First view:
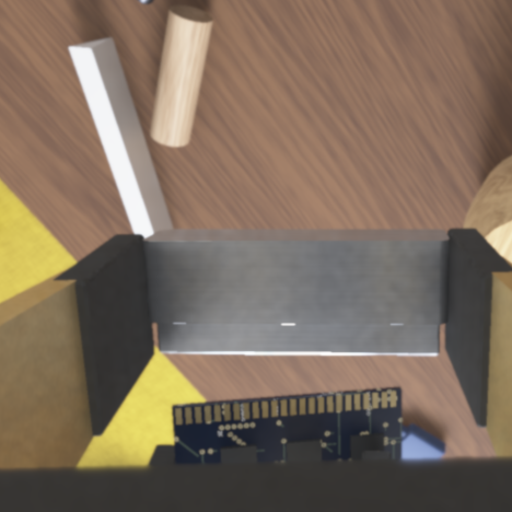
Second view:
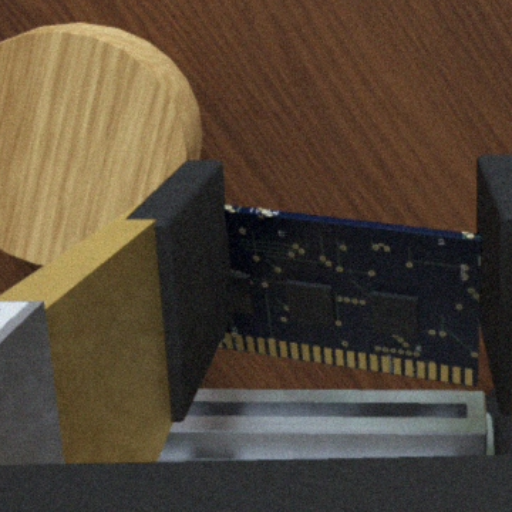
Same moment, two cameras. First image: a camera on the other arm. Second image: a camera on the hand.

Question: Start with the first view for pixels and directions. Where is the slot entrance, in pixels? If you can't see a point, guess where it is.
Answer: (300, 346)

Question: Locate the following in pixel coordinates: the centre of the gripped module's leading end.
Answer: (289, 396)

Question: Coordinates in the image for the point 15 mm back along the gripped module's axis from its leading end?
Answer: (291, 460)

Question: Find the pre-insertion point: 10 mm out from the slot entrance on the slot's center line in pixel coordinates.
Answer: (301, 390)

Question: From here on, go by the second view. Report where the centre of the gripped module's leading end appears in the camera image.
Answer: (334, 362)

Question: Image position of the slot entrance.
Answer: (323, 409)

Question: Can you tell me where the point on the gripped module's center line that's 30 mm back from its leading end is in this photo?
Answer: (322, 218)

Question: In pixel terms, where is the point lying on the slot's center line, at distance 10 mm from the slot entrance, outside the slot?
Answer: (319, 368)

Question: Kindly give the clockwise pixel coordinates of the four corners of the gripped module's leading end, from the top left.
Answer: (205, 339), (474, 380), (473, 387), (201, 346)

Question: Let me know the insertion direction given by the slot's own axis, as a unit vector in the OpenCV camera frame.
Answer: [0.01, 0.85, 0.53]

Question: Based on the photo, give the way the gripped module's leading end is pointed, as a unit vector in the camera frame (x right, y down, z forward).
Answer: [0.02, 0.85, 0.53]

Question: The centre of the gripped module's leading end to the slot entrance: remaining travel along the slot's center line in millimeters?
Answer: 11.4 mm

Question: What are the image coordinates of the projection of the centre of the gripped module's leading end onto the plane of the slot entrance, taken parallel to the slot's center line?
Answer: (337, 409)

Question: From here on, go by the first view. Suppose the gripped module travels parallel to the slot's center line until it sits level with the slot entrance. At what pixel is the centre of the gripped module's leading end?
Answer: (287, 346)

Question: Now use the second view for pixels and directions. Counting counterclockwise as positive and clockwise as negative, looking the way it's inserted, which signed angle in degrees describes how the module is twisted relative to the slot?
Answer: -12°

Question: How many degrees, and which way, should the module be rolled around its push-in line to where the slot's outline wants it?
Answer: 12° counterclockwise.

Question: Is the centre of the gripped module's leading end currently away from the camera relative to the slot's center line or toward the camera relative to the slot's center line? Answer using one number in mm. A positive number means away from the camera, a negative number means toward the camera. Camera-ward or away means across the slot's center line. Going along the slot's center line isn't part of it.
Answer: -0.4

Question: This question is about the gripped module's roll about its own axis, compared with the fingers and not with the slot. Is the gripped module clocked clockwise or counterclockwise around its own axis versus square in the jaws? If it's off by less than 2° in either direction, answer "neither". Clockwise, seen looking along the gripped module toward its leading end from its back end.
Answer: Clockwise

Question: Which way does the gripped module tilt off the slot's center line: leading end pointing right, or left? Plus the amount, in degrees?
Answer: 0°

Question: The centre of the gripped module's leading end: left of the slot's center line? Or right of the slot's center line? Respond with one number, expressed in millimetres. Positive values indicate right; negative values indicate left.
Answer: 2.6

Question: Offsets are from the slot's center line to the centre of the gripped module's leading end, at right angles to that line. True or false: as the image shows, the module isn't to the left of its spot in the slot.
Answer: True

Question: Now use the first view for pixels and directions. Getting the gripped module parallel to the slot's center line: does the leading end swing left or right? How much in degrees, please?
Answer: 0°
